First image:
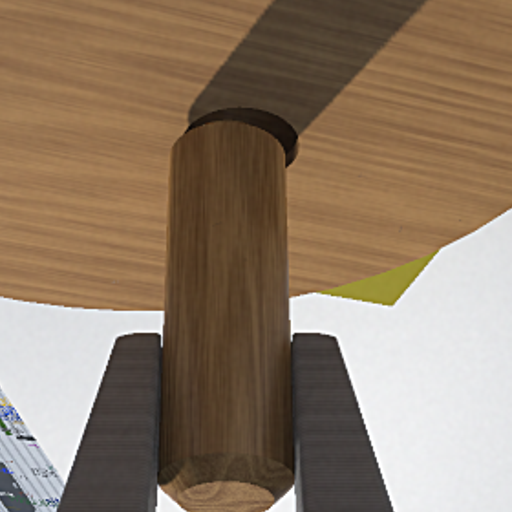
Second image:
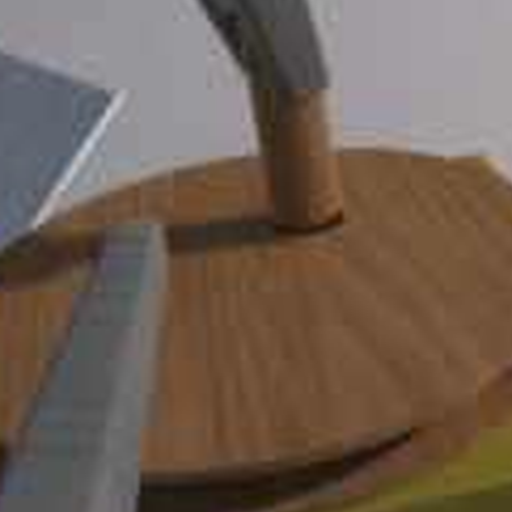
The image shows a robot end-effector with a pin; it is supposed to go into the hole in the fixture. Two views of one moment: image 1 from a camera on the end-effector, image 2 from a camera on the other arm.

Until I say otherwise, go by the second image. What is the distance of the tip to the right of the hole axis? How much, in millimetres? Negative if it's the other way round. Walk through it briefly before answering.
Tip at (308, 220), hole at (308, 218)
Gap along the axis ≈ 0.6 mm
Pushed straight in, it lands at (308, 222)
Its miss has a component of 0.7 px to the left
Scale that way ≈ 5.31 px/mm
Offset = 0.7 / 5.31 = 0.1 mm
=> -0.1
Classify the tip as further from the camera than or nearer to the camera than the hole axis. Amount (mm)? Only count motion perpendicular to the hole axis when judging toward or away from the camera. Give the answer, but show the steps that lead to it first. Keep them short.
The second image: tip at (308, 220), hole at (308, 218)
The first image: tip at (227, 146), hole at (240, 146)
Let g be the gap along the axis, d the offset away from the second image's camera, and s the offset to the right in the second image
s ≈ -0.1 mm
In the second image it looks -0.2 mm out along the axis: 0.91 g + 0.43 d = -0.2
In the first image it looks -1.5 mm across the axis (right is positive): 0.92 d - 0.39 s = -1.5
Solving: g = 0.6 mm, d = -1.7 mm
=> 1.7 mm nearer
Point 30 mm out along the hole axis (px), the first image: (241, 374)
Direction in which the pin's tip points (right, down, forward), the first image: [-0.01, -0.83, 0.56]
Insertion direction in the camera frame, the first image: [-0.01, -0.83, 0.56]
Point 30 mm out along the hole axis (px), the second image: (283, 70)
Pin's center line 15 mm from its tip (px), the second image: (295, 146)
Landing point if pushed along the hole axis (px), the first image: (227, 142)
